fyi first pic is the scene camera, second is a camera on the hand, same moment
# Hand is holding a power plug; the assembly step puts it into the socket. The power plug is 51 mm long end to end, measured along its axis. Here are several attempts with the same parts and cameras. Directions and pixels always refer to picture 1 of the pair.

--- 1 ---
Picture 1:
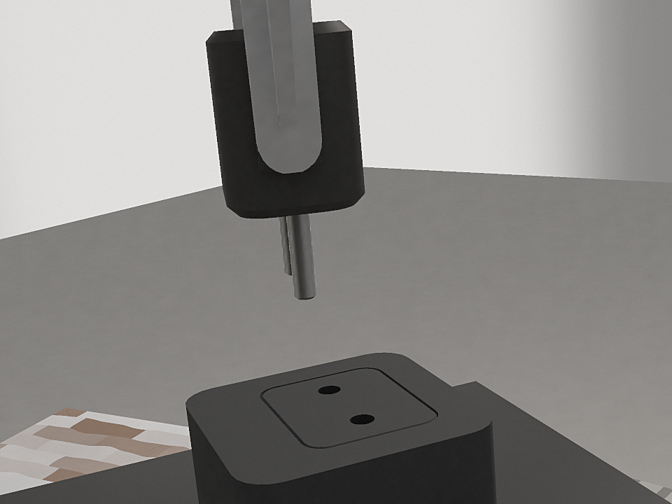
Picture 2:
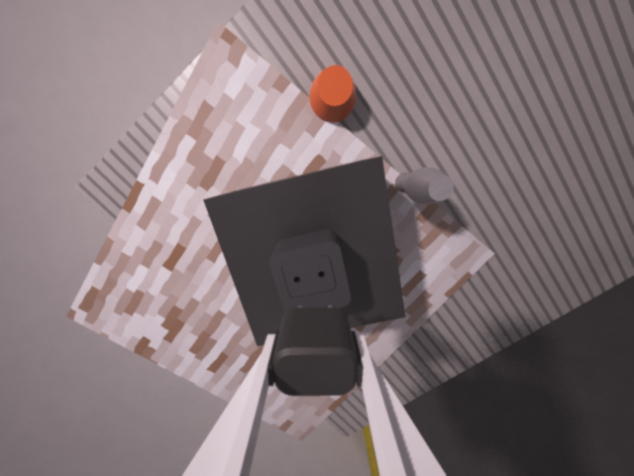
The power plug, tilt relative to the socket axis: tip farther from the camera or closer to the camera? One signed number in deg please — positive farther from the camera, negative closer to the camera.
0
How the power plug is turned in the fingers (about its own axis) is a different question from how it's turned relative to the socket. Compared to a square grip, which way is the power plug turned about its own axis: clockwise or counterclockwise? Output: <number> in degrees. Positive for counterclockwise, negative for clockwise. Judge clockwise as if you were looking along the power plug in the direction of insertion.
1
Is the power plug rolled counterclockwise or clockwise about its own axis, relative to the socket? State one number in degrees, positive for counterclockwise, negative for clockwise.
-13
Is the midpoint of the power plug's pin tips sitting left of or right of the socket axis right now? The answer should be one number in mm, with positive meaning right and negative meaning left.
-6.9
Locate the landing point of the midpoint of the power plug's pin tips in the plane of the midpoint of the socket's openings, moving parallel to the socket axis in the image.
(313, 418)

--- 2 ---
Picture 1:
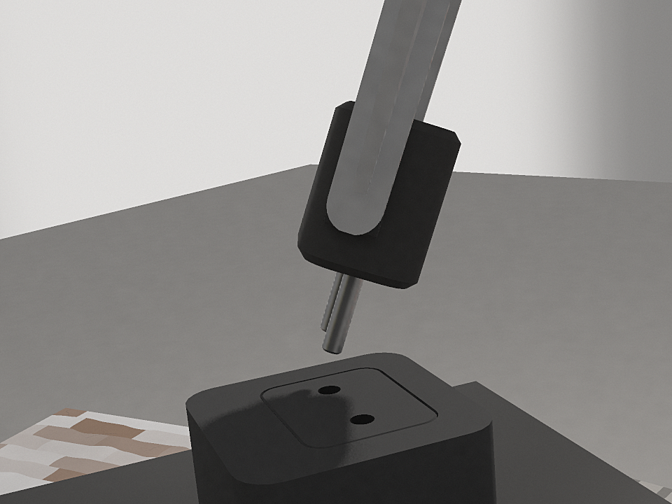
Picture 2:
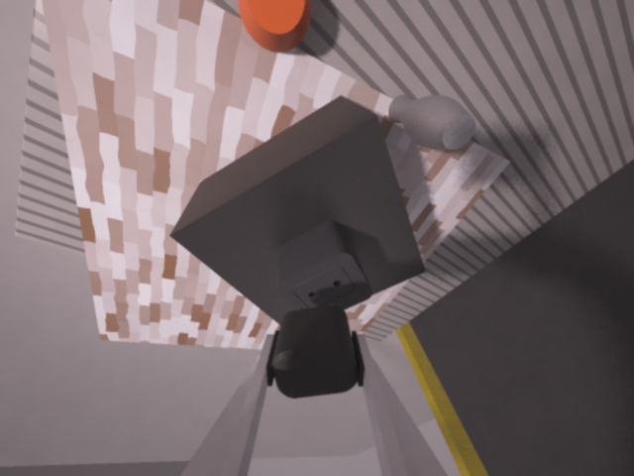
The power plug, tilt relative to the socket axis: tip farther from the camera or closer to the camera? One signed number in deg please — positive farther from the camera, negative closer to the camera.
-6
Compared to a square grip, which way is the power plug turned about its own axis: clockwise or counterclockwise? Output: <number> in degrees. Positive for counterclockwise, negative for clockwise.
9
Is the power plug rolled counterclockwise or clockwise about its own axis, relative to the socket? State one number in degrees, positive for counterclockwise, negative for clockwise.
-20
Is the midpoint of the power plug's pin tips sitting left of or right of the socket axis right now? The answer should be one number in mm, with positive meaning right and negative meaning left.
-2.1
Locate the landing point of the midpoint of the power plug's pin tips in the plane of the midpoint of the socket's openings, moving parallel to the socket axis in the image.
(334, 391)

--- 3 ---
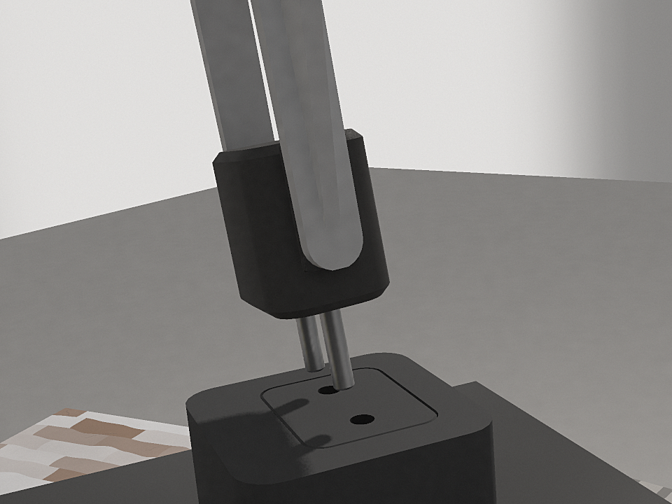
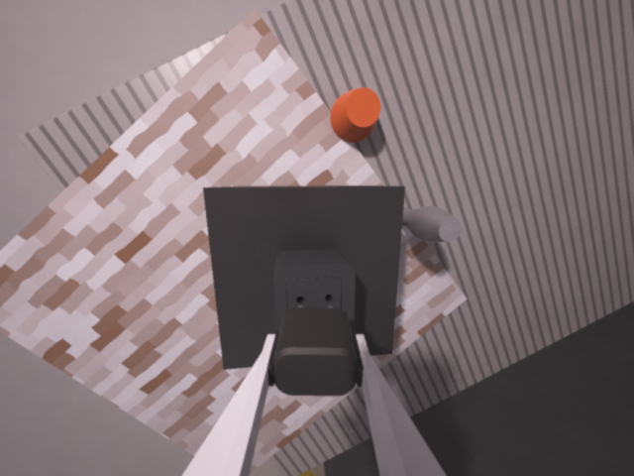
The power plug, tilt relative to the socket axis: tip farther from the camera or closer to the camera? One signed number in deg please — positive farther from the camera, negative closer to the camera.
-5
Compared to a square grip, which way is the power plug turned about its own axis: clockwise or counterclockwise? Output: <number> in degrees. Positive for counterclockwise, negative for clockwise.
-1
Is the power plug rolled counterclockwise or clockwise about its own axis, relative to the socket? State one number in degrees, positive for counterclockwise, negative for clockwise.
-1
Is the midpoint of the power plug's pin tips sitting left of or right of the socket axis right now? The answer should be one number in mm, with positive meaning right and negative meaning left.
-2.8
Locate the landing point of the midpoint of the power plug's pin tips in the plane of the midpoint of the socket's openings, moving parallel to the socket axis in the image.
(332, 407)

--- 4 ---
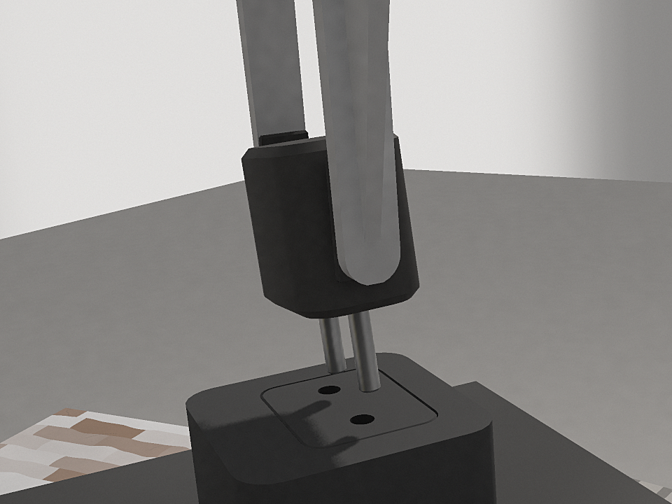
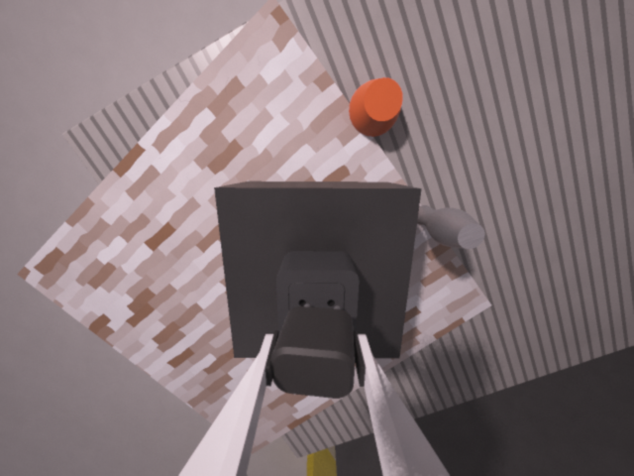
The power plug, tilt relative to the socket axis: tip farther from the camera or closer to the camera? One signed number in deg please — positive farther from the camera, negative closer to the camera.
-6
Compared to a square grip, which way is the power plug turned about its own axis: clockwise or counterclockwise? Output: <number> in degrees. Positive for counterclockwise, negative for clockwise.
0
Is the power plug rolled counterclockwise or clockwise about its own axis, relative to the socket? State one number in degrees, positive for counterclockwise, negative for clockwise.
0
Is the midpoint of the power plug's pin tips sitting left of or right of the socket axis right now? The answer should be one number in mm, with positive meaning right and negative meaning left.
2.1
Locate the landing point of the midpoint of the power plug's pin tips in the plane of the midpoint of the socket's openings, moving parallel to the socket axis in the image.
(355, 408)
